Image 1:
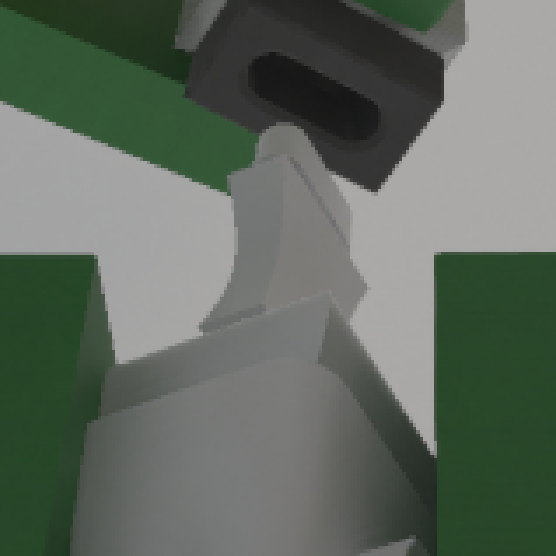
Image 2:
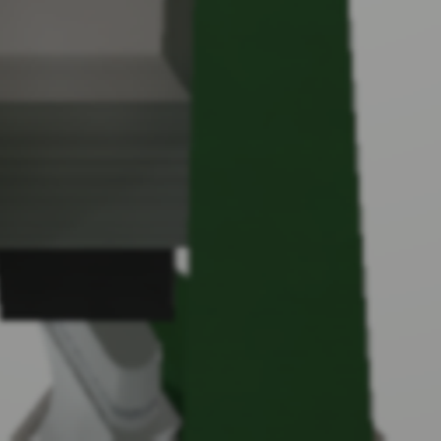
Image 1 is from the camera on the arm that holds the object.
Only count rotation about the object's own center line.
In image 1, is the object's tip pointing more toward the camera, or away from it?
Away
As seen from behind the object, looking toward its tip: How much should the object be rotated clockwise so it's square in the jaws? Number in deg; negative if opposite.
25
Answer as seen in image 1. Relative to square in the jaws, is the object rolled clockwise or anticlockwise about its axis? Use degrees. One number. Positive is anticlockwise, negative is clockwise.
25
